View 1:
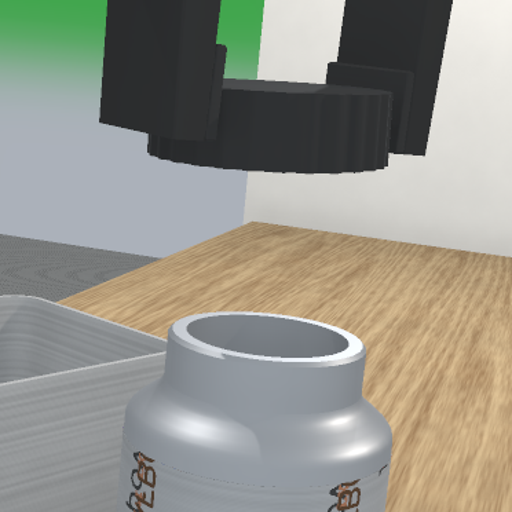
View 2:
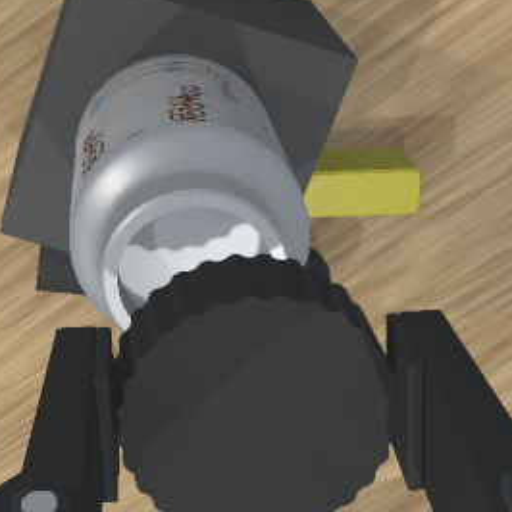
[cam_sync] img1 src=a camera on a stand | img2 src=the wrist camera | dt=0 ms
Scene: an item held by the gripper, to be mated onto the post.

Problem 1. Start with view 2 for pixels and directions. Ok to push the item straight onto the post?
No. Tilt the item's back end 2° left, pivoting on its leading end. Move the item 6 mm left. Then push it straight on.

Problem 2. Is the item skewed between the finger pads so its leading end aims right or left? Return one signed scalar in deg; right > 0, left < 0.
-4
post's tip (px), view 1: (267, 334)
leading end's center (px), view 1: (267, 157)
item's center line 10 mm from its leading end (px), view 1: (270, 106)
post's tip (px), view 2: (196, 279)
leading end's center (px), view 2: (244, 372)
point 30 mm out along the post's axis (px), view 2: (209, 359)
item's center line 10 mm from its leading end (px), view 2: (254, 407)
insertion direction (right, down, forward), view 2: [0.00, -0.29, 0.96]
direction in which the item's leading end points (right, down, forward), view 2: [-0.04, -0.30, 0.95]
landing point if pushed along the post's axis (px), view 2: (222, 273)
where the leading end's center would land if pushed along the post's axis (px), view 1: (249, 338)
